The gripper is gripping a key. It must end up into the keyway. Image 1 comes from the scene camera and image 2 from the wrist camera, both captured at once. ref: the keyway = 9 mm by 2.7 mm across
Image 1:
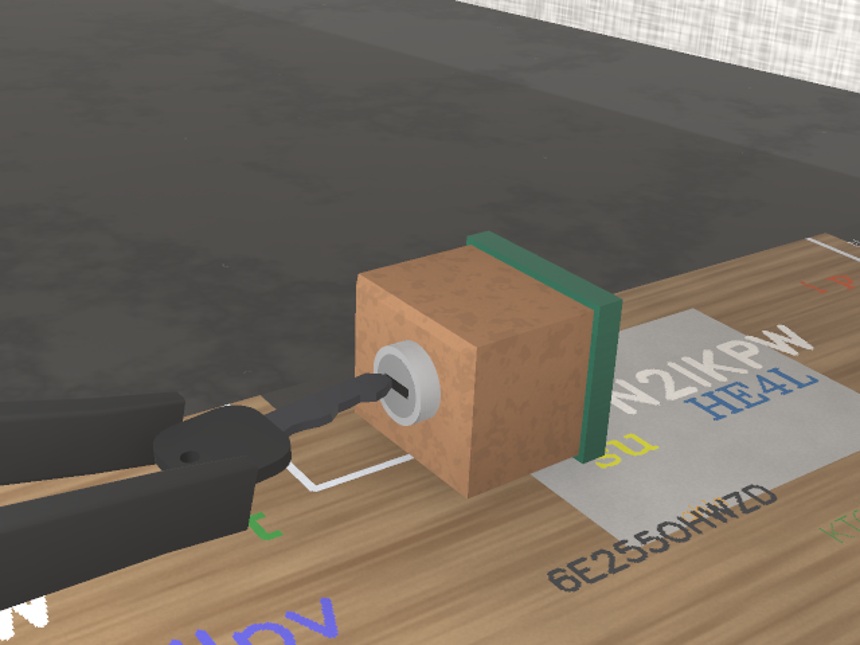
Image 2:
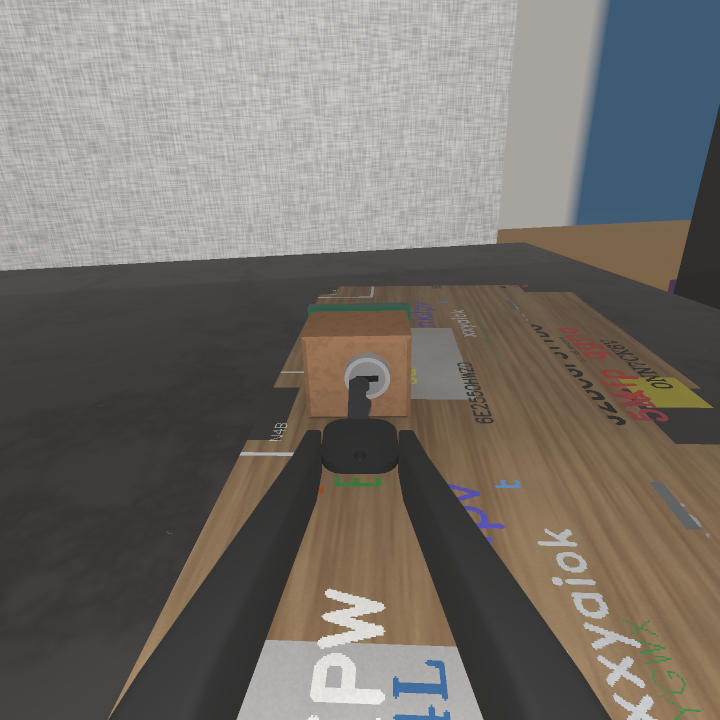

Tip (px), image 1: (388, 380)
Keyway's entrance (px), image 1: (396, 386)
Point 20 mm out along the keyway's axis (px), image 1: (318, 411)
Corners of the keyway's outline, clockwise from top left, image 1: (385, 372), (408, 389), (408, 400), (384, 383)
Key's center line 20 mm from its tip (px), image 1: (312, 412)
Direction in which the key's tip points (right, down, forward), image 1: [0.79, -0.31, 0.53]
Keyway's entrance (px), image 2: (367, 378)
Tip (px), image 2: (359, 378)
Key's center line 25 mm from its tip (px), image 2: (359, 414)
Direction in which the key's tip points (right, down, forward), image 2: [0.00, -0.47, 0.88]
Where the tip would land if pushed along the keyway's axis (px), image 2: (360, 378)
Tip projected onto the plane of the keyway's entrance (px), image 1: (389, 380)
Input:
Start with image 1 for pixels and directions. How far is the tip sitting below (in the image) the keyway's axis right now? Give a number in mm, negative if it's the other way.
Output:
-1.7
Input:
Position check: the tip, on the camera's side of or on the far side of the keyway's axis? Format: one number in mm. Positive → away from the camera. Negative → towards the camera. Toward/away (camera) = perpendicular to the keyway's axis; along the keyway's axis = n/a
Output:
2.3
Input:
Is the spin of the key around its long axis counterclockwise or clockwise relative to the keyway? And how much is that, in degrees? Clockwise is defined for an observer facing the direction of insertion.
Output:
2° clockwise
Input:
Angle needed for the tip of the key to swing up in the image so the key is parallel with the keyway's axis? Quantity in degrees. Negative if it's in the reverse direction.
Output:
-4
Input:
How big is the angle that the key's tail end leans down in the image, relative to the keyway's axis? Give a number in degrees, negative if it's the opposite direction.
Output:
4
